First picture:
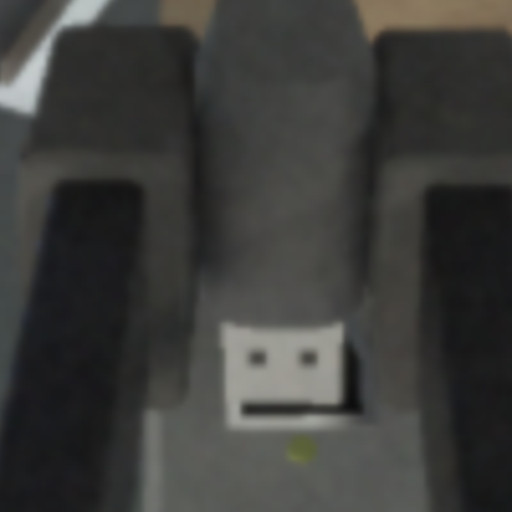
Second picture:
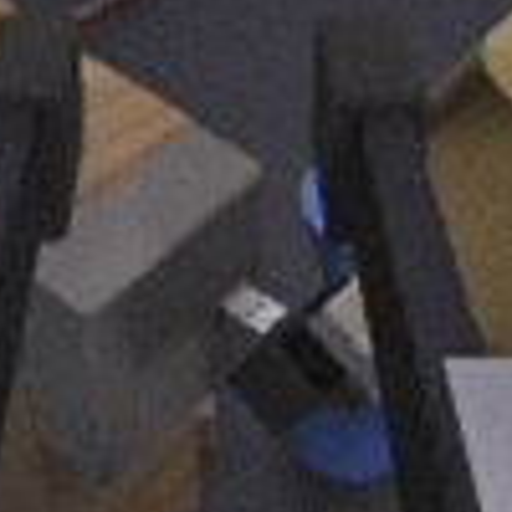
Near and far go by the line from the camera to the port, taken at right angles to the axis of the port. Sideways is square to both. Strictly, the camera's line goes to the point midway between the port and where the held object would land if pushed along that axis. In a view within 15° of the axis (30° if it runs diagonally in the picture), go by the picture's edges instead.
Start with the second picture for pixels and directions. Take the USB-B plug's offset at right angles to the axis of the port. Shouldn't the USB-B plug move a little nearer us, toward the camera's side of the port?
Yes
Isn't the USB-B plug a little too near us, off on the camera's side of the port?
No
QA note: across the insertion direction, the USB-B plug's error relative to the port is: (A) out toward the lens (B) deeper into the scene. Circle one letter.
B
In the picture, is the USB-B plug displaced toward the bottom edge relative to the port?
No
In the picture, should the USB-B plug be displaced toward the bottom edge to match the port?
Yes
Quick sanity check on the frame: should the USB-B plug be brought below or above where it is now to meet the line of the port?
Below
